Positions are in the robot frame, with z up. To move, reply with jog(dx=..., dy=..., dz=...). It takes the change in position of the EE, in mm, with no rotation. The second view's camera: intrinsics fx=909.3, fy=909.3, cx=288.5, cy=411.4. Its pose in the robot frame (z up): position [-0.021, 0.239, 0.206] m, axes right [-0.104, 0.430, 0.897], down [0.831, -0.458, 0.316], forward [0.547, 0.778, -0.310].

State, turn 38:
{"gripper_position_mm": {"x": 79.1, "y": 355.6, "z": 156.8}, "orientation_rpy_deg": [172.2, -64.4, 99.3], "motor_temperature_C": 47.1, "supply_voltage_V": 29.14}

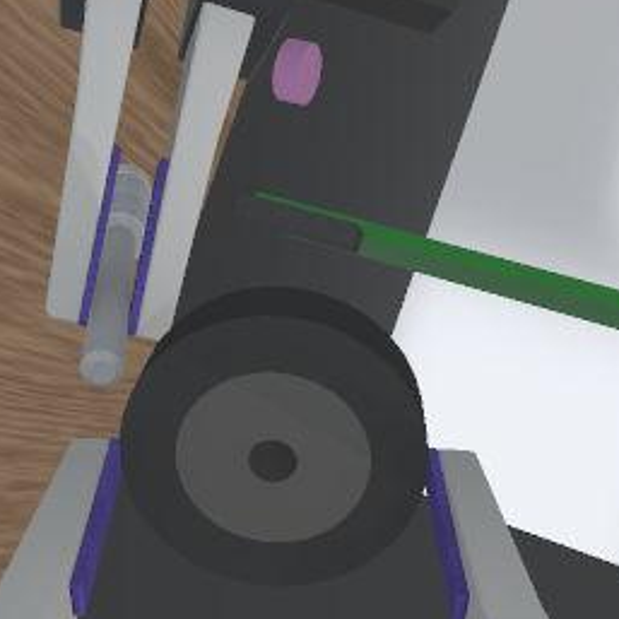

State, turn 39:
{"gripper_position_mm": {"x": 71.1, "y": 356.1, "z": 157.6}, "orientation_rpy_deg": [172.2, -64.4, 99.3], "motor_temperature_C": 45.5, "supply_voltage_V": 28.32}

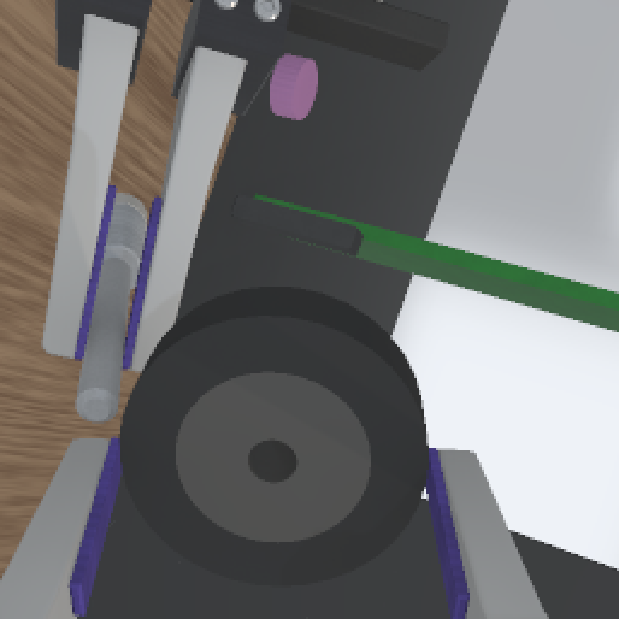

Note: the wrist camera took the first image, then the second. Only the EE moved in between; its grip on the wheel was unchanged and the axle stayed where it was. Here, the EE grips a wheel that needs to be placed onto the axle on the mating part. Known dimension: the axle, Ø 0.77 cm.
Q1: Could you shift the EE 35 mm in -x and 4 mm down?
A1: jog(dx=-35.0, dy=0.0, dz=-4.0)
